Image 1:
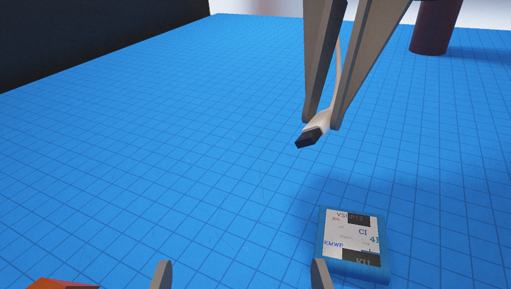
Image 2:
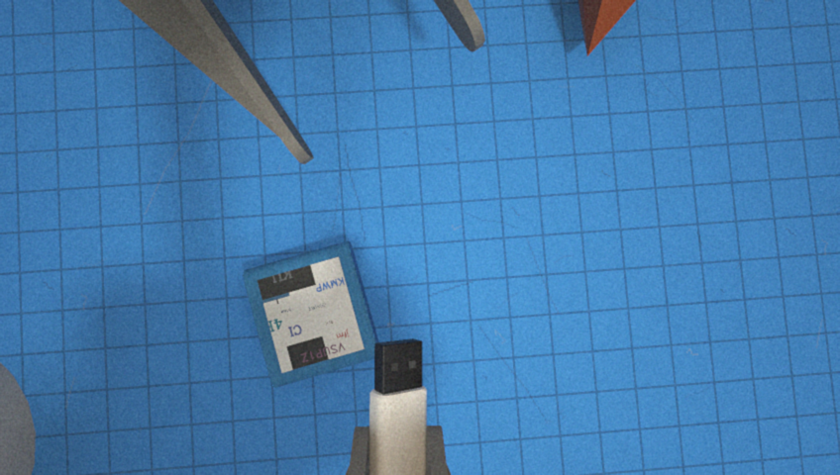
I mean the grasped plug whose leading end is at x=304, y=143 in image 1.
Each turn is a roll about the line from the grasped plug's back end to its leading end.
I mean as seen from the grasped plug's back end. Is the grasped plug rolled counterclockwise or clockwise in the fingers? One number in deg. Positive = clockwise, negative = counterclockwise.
+32
